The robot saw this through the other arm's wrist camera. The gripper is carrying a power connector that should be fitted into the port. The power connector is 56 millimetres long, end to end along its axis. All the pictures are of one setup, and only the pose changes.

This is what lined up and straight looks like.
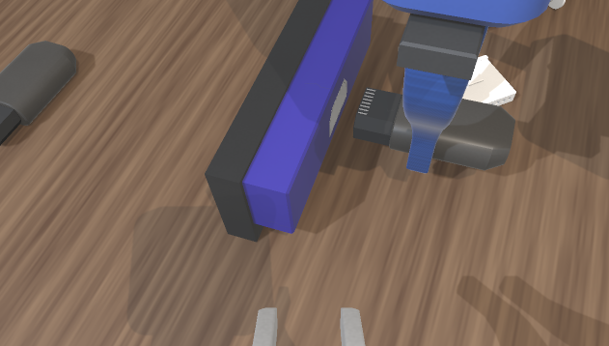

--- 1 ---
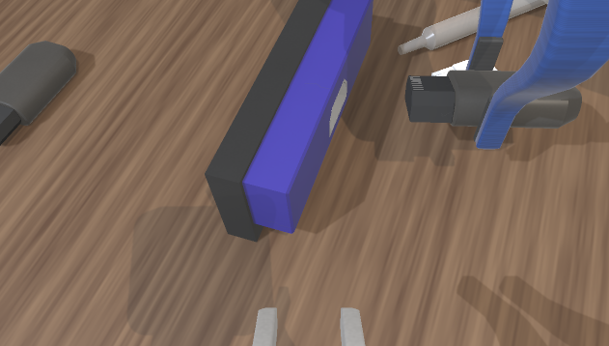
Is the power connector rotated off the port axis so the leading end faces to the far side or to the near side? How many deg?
11° to the near side
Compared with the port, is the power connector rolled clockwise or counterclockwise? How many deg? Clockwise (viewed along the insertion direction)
23° clockwise
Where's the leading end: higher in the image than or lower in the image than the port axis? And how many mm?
8.2 mm higher
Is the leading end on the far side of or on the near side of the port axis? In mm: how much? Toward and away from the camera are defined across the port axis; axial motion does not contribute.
10.1 mm to the near side
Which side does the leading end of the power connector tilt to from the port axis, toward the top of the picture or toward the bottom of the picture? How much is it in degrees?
10° down
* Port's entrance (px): (338, 104)
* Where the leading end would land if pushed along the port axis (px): (337, 81)
